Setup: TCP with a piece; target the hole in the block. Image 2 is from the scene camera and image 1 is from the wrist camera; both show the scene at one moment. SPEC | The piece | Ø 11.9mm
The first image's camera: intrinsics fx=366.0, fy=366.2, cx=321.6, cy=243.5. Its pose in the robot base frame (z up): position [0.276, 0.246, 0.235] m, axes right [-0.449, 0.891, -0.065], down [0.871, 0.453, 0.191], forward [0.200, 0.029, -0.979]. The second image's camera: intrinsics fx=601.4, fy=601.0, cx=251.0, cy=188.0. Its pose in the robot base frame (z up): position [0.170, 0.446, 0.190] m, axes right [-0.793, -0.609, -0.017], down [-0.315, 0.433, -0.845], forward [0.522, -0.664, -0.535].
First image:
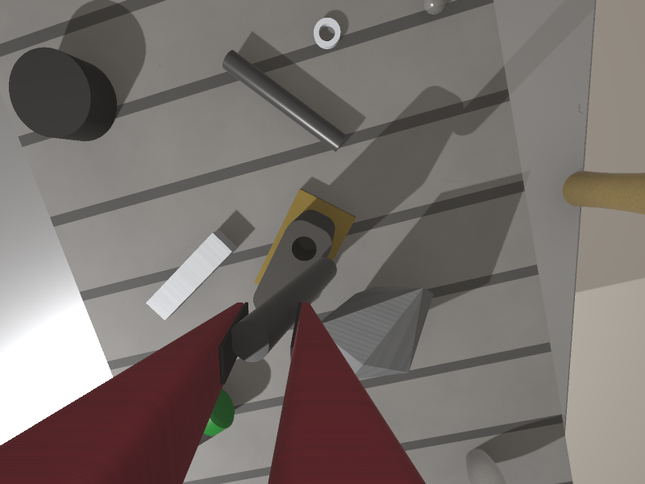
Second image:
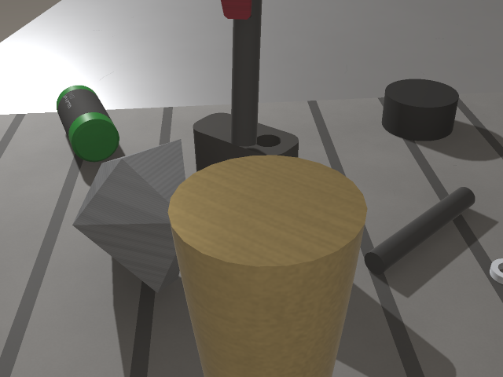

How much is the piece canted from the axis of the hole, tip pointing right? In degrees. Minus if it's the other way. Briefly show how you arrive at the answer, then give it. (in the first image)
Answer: Tip at (324, 269)
50 mm back along its center line: (289, 302)
If it were straight, that would be at (316, 305)
The difference has a component of 27.4 px left
At about 2.79 px/mm, that's 27.4 / 2.79 = 9.8 mm
Its rear end leans asin(9.8 / 50) = 11° that way, so its tip points right
=> 11
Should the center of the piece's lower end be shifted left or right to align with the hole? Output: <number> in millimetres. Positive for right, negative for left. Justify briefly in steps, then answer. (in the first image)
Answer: Tip at (324, 269), hole at (304, 248)
Gap along the axis ≈ 3.8 mm
Pushed straight in, it lands at (325, 267)
Its miss has a component of 21.2 px right
Scale that way ≈ 2.0 px/mm
Offset = 21.2 / 2.0 = 10.6 mm
=> -10.6
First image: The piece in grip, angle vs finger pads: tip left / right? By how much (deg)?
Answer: right, 15 deg
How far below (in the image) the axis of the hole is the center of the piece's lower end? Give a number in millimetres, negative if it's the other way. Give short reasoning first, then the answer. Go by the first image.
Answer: Tip at (324, 269), hole at (304, 248)
Gap along the axis ≈ 3.8 mm
Pushed straight in, it lands at (325, 267)
Its miss has a component of 18.1 px down in the image
Scale that way ≈ 1.96 px/mm
Offset = 18.1 / 1.96 = 9.2 mm
=> 9.2
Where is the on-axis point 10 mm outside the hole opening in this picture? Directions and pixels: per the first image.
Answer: (301, 253)
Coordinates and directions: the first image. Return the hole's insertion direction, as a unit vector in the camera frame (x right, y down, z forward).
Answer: [0.07, -0.19, 0.98]
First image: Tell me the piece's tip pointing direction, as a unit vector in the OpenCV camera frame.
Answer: [0.26, -0.17, 0.95]
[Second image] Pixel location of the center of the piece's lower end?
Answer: (243, 142)
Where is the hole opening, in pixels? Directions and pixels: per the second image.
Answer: (267, 140)
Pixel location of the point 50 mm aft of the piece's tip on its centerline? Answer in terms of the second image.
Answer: (246, 29)
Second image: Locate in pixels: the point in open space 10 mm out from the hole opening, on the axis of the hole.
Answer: (267, 121)
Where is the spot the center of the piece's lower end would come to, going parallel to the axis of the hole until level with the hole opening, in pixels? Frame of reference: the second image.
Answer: (243, 149)
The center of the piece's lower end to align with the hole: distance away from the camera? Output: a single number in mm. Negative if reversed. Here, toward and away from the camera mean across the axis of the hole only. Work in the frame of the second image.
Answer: 8.7
